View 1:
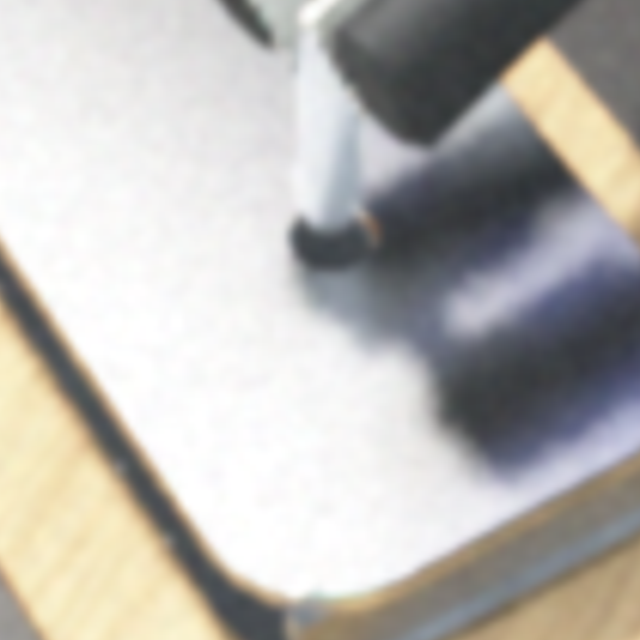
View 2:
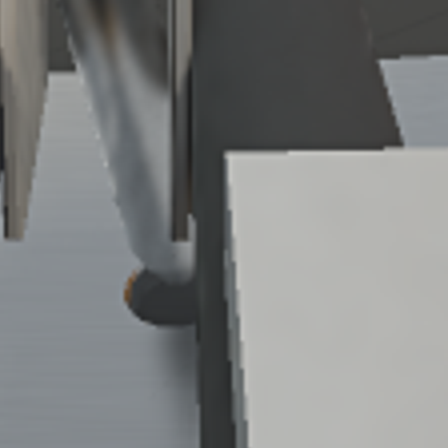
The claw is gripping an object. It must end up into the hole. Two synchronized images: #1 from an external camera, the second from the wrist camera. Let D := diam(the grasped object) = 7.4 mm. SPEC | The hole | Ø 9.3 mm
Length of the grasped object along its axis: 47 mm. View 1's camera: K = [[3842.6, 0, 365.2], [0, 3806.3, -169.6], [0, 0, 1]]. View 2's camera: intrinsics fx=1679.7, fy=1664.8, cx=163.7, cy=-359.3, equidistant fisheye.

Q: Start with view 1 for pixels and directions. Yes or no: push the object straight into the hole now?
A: No. Swing the object's tail end 3° left and 4° to the near side, pivoting on its lower end. Then push it straight in.
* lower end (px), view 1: (328, 220)
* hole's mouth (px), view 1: (331, 237)
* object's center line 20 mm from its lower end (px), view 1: (332, 98)
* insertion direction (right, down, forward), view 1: [0.03, 0.68, 0.73]
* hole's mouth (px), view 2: (180, 286)
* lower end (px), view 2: (178, 265)
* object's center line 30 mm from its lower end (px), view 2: (112, 19)
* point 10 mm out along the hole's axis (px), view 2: (158, 208)
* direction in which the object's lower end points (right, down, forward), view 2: [0.17, 0.86, 0.47]
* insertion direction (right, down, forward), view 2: [0.19, 0.90, 0.40]
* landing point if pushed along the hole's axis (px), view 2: (184, 286)
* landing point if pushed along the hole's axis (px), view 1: (329, 234)
